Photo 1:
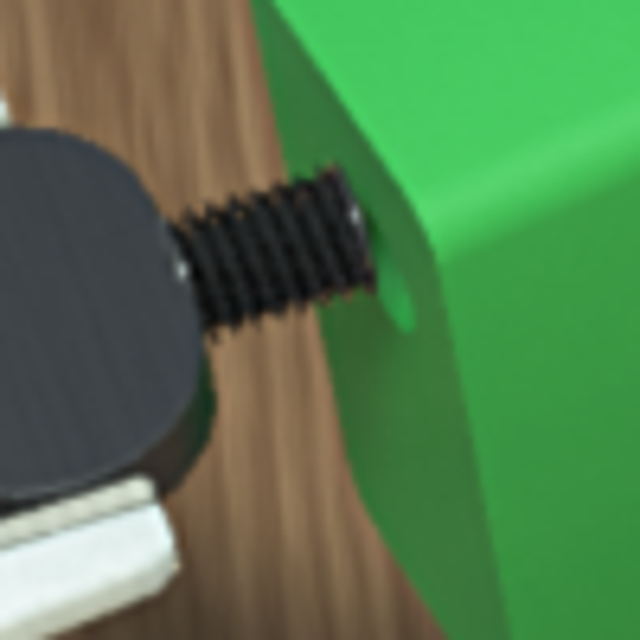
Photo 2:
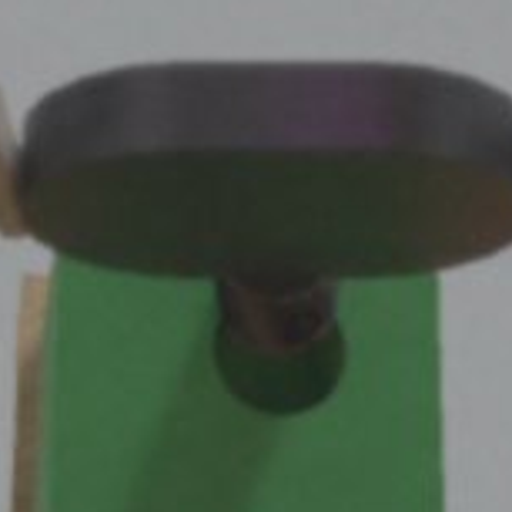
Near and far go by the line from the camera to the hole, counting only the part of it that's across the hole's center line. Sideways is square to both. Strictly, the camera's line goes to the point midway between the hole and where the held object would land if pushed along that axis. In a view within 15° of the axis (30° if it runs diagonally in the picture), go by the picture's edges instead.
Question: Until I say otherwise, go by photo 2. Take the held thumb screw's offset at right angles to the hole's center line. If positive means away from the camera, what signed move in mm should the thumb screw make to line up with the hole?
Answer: -3.5 mm

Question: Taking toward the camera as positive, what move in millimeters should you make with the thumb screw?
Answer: 3.5 mm

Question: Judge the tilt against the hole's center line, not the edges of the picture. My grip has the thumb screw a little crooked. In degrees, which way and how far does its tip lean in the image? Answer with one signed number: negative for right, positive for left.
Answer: -8°

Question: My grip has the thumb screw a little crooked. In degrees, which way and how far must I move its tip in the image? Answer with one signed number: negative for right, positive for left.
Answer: 8°

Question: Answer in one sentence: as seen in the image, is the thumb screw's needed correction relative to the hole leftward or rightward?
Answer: Its needed correction is rightward.
